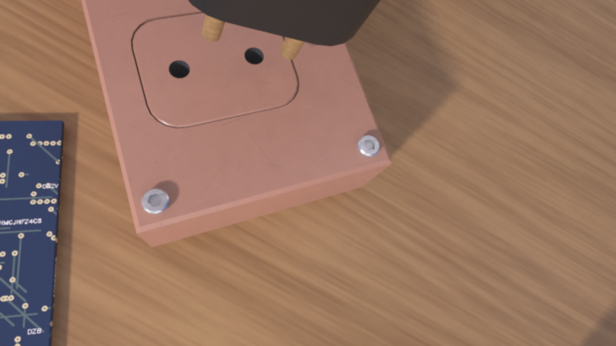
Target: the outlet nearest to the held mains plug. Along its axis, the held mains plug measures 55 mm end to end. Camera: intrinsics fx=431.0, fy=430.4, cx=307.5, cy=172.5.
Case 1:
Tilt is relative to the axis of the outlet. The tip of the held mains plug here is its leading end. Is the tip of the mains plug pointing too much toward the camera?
Yes
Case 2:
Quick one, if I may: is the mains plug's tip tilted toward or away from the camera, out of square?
Toward
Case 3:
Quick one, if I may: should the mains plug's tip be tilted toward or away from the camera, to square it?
Away
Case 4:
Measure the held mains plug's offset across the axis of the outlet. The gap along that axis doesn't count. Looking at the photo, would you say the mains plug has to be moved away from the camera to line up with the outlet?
No
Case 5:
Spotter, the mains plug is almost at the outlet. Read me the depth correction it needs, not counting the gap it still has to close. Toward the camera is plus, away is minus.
+2.4 mm
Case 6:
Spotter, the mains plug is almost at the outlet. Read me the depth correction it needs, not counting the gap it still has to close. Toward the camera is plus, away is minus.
+2.4 mm
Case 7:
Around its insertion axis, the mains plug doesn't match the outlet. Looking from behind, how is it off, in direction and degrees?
Clockwise by 20°
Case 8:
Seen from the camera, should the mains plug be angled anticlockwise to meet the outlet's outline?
Yes
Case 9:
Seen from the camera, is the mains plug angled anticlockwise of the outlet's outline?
No
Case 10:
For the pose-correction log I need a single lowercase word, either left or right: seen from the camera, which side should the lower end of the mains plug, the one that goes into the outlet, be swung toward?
right
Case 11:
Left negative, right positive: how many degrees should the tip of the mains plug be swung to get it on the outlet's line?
9°
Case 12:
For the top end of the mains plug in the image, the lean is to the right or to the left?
right
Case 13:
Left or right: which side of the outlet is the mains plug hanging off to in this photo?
right
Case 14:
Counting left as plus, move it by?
7.6 mm
